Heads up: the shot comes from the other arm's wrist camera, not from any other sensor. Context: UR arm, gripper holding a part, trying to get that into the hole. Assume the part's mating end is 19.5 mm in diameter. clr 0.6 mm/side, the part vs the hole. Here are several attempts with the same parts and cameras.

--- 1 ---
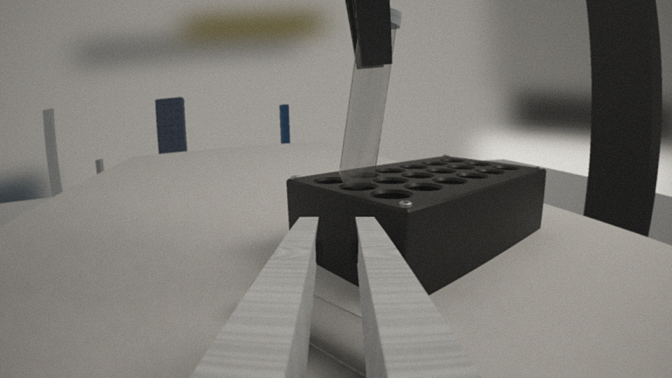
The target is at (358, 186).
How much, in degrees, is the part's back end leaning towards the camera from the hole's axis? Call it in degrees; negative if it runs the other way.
2
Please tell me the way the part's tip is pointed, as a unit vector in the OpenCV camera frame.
[-0.13, 0.95, 0.27]

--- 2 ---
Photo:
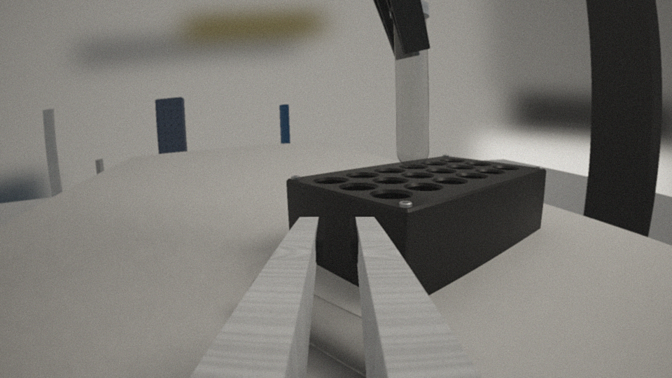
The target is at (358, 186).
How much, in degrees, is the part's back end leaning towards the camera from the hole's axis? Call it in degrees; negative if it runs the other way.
0
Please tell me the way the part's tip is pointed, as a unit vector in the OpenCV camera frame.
[0.03, 0.97, 0.22]

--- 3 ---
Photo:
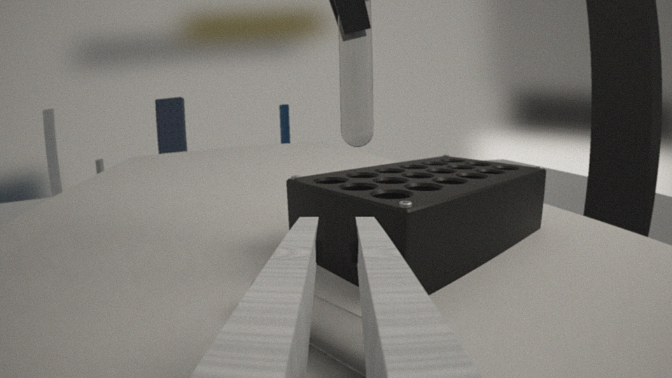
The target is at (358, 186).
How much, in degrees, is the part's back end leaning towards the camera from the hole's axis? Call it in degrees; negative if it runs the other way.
2
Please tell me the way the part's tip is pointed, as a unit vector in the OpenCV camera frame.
[0.02, 0.97, 0.25]

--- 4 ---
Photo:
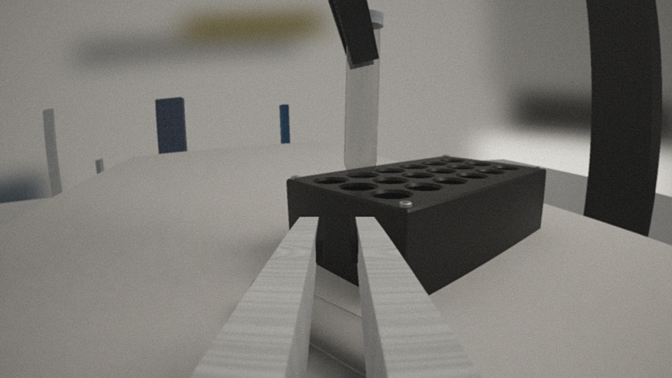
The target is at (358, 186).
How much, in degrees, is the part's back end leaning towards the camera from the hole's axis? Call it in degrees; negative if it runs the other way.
1
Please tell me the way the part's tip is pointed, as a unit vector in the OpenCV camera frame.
[-0.02, 0.97, 0.24]

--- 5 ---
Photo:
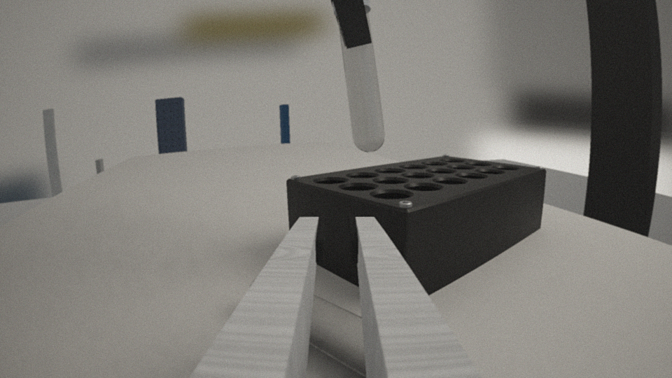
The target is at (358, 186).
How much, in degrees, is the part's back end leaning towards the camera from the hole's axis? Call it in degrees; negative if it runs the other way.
-7
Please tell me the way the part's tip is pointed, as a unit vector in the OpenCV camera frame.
[0.12, 0.99, 0.10]

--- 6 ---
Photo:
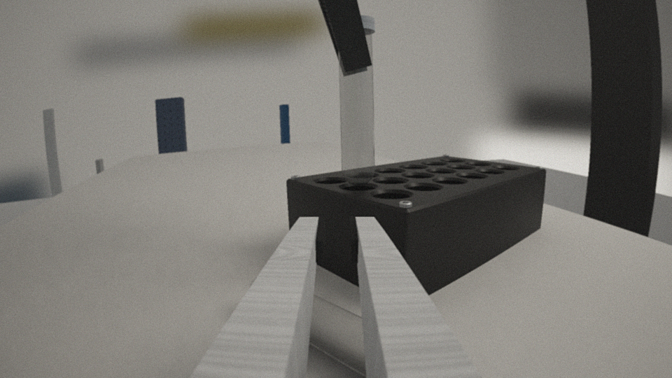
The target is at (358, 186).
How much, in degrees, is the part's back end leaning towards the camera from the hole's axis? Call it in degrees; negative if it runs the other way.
0
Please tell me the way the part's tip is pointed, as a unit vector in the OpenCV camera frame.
[0.03, 0.97, 0.22]

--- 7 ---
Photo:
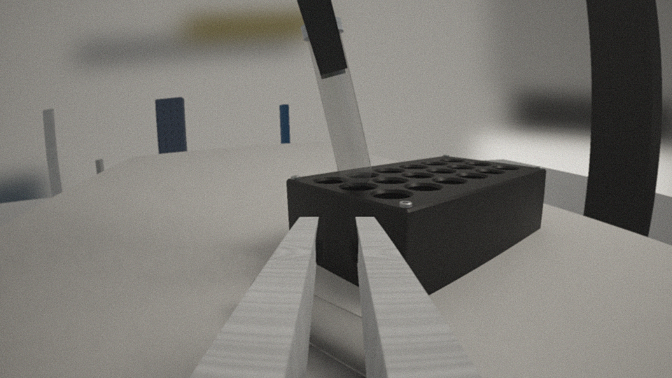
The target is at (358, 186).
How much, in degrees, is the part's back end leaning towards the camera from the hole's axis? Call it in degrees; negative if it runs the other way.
1
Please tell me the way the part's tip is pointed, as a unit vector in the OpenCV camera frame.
[0.22, 0.95, 0.22]

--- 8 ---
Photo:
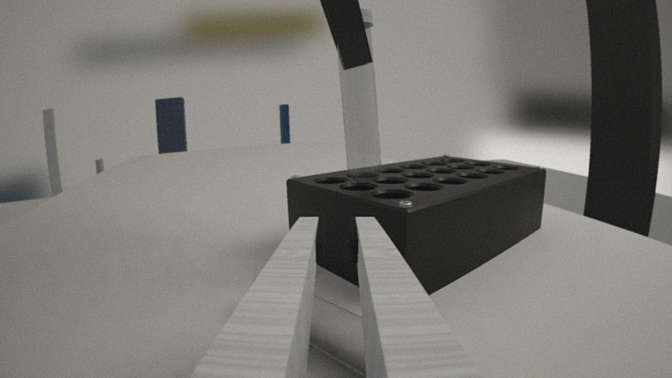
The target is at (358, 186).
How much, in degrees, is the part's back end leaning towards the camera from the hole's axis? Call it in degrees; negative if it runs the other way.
1
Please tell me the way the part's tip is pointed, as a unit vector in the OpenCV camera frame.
[0.08, 0.97, 0.23]
